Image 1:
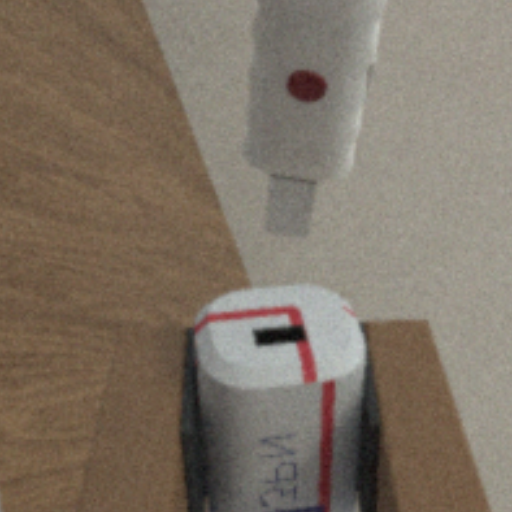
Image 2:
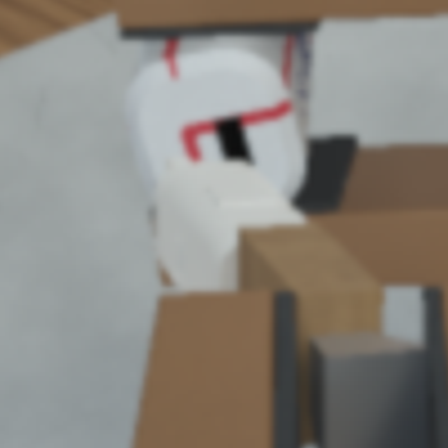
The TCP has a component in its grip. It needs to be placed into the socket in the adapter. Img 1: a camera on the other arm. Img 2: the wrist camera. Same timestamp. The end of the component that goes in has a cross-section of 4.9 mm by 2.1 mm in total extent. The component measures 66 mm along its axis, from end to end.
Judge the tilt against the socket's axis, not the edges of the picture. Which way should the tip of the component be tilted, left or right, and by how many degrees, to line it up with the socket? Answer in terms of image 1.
Right, 5 degrees
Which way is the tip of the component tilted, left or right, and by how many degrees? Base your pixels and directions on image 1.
Left, 5 degrees
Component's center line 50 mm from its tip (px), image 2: (314, 339)
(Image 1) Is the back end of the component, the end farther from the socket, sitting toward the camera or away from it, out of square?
Toward the camera
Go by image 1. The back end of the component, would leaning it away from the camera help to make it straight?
Yes
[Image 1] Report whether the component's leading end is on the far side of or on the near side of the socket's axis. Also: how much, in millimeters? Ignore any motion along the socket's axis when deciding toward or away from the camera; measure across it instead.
Far side, 5.3 mm
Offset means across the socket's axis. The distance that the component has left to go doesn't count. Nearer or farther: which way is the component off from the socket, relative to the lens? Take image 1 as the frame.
Farther
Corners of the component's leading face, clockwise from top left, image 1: (270, 222), (304, 227), (303, 239), (268, 233)
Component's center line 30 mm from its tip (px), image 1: (315, 27)
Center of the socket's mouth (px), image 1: (279, 335)
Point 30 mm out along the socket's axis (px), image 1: (279, 100)
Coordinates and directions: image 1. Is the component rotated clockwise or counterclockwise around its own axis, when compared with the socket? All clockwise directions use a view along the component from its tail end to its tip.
Clockwise
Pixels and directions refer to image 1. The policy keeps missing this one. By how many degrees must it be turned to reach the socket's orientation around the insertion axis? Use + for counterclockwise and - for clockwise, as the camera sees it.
16°
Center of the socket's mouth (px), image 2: (233, 143)
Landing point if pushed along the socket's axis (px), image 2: (183, 138)
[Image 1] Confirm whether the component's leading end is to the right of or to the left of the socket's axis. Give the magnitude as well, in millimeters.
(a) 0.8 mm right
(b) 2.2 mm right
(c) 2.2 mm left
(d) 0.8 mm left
a
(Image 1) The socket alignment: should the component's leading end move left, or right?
Left
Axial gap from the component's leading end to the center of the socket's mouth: 11.0 mm
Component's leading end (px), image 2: (174, 177)
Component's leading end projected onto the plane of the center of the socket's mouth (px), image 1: (286, 307)
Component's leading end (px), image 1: (286, 230)
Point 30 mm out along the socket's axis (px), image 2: (214, 257)
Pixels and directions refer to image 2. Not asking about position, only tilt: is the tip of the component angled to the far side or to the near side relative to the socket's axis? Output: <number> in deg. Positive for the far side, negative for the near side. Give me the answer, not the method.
10
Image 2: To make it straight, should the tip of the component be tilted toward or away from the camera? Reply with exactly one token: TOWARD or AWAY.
TOWARD
